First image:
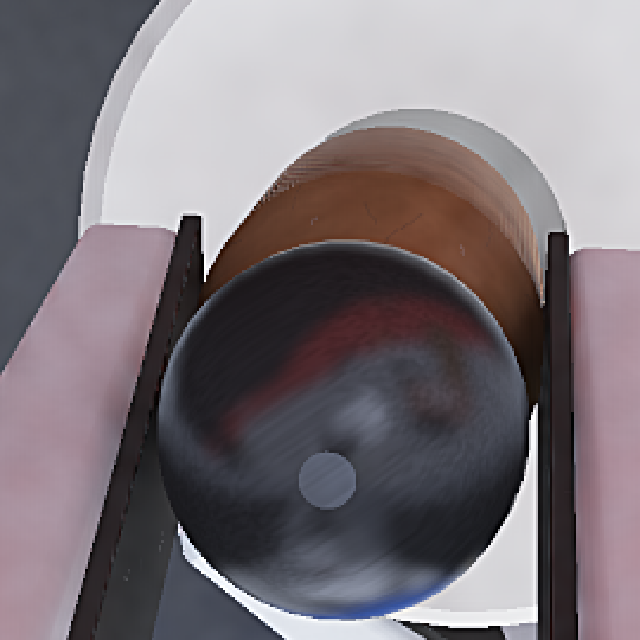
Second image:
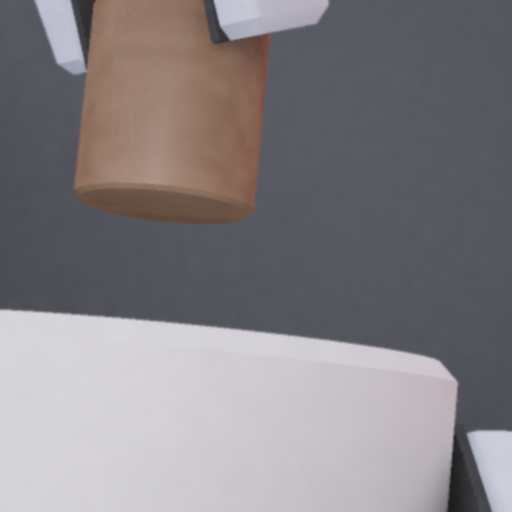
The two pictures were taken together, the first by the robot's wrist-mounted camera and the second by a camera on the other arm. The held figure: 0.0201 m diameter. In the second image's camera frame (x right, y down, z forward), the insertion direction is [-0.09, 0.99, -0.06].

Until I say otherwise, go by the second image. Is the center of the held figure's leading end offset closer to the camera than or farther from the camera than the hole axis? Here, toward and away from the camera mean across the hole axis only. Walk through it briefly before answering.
Leading end at (163, 207), hole at (145, 338)
Gap along the axis ≈ 14.8 mm
Pushed straight in, it lands at (150, 339)
Its miss has a component of 1.0 px farther from the camera
Scale that way ≈ 0.44 px/mm
Offset = 1.0 / 0.44 = 2.3 mm
Answer: farther
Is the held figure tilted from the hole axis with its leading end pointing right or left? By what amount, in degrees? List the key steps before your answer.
Leading end at (163, 207)
20 mm back along its center line: (181, 32)
If it were straight, that would be at (180, 31)
The difference has a component of 0.3 px right
At about 8.91 px/mm, that's 0.3 / 8.91 = 0.0 mm
Its tail end leans asin(0.0 / 20) = 0° that way
Answer: 0 degrees
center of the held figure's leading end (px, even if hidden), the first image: (391, 274)
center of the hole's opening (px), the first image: (416, 259)
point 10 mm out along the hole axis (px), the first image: (411, 288)
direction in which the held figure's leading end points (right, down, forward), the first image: [0.03, -0.07, 1.00]
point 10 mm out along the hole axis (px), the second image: (154, 247)
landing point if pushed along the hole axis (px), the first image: (401, 233)
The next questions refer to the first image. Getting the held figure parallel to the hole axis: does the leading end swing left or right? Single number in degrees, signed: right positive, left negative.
-1
